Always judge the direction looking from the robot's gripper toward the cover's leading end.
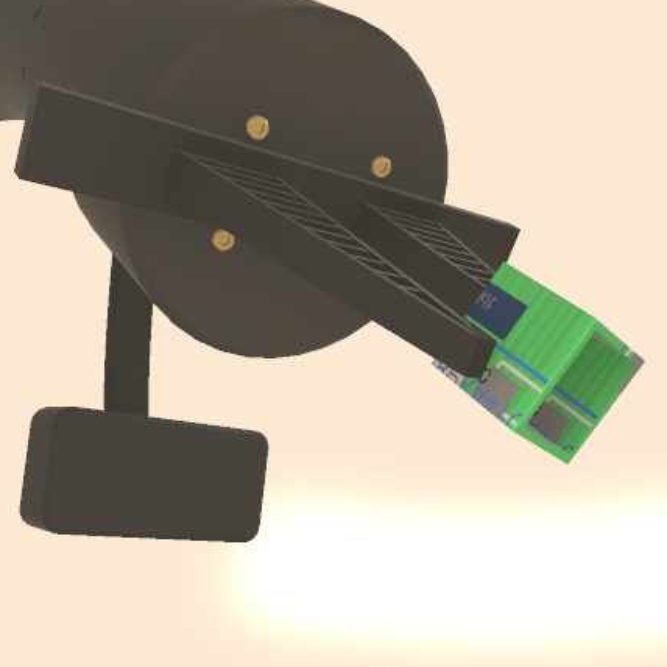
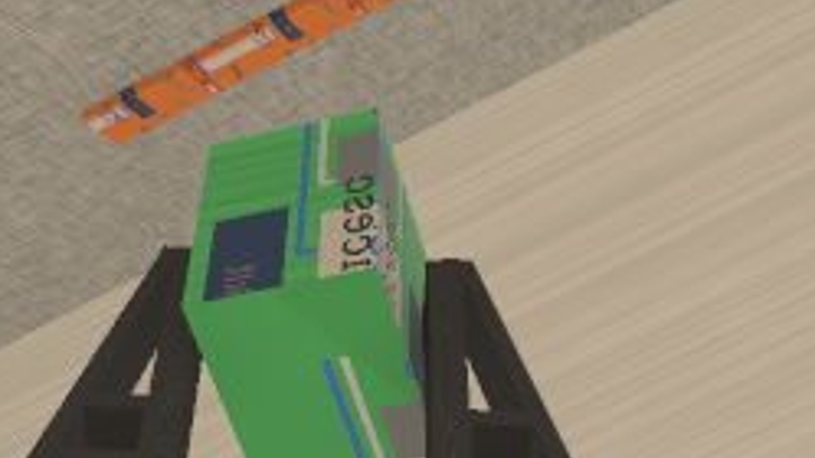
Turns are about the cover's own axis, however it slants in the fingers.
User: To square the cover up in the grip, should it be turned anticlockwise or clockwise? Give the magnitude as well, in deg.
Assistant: 18 degrees clockwise
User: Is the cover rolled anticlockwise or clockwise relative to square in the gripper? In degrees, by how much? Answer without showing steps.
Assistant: 18 degrees anticlockwise
